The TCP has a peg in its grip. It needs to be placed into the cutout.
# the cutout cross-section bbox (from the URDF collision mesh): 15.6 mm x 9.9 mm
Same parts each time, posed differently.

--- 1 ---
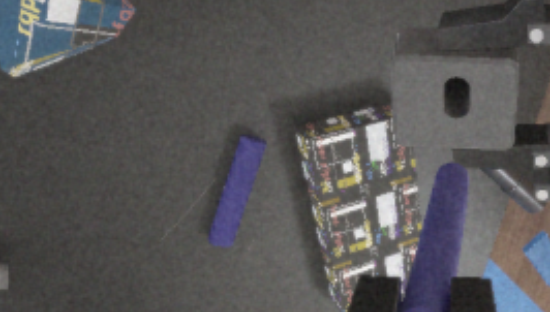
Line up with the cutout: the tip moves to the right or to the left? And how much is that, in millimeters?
0 mm
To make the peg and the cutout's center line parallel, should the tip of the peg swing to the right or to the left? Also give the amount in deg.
3.7° left
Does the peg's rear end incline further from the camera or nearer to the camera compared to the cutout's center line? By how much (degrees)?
5.1° nearer
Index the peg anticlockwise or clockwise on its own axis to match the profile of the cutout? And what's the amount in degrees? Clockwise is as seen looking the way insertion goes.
0.0°
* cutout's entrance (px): (456, 98)
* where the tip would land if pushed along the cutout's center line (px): (456, 103)

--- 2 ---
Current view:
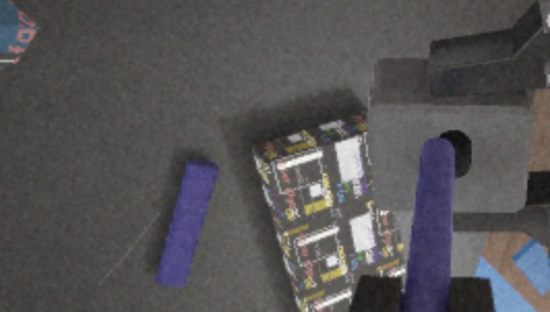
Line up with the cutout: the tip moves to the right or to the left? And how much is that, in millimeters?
4 mm right
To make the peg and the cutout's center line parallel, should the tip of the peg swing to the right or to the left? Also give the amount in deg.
2.9° left
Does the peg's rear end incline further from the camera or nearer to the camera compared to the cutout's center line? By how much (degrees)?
1.2° nearer
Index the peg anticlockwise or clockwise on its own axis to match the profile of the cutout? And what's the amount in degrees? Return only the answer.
0.0°
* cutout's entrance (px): (453, 154)
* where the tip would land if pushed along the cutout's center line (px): (438, 159)
